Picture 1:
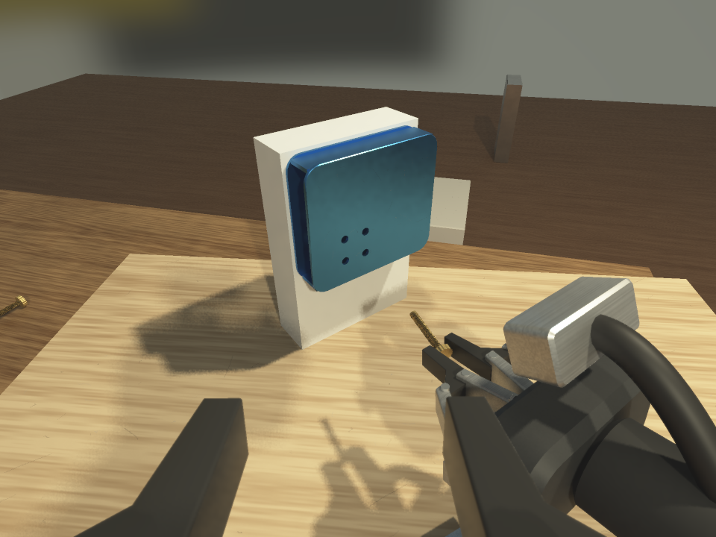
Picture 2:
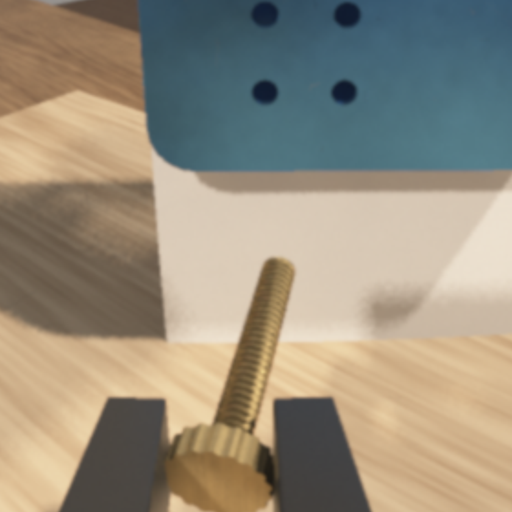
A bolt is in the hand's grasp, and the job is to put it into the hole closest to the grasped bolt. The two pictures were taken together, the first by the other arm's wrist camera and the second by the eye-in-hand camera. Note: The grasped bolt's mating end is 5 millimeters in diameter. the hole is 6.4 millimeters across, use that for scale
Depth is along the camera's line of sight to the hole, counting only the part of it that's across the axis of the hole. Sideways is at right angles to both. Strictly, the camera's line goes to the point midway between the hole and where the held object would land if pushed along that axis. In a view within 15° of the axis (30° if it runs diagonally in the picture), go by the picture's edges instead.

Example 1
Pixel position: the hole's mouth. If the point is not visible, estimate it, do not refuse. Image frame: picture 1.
[345, 260]
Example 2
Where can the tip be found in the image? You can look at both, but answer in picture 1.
[412, 313]
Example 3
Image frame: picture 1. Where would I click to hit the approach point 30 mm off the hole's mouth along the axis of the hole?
[369, 279]
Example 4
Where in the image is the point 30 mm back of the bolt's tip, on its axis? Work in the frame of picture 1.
[437, 346]
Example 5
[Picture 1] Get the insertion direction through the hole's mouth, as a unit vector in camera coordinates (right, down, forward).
[-0.59, -0.46, 0.66]
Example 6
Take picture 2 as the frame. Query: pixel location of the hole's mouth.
[265, 92]
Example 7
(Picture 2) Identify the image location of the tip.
[279, 269]
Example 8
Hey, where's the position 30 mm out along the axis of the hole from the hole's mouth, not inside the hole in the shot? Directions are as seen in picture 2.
[269, 143]
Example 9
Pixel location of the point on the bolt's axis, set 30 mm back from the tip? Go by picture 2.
[232, 432]
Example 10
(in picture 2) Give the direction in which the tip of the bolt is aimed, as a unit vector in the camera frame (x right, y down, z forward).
[0.21, -0.53, 0.82]
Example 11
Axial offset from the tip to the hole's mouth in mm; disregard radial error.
75.9 mm
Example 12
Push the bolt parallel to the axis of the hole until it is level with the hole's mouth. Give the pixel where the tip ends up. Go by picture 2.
[264, 89]
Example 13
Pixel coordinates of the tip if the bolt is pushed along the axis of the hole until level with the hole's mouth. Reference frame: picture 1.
[345, 260]
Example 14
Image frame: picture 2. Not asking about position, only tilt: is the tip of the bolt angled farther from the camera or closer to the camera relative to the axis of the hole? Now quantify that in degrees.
Closer, 4°
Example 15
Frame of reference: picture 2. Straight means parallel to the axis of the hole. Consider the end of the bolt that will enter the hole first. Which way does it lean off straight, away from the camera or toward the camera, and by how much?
Toward the camera, 4°
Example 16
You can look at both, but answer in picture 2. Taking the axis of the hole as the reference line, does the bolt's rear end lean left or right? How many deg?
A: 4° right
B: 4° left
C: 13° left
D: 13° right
C
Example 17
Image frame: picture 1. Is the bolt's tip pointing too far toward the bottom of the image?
No
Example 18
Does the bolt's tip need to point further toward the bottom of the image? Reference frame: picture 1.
Yes
